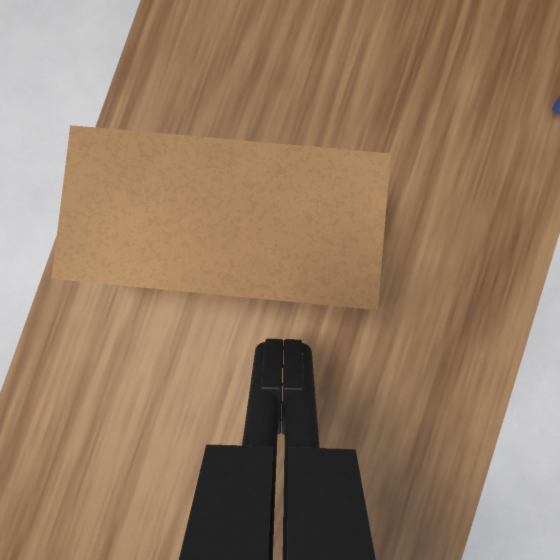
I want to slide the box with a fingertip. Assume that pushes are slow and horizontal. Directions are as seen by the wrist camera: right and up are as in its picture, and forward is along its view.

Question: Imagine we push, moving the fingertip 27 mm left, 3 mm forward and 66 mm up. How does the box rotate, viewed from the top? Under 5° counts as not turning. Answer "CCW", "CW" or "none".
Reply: none

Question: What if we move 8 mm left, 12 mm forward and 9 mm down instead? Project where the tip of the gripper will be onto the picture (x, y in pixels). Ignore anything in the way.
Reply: (267, 373)

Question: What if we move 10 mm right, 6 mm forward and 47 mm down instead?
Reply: (301, 451)
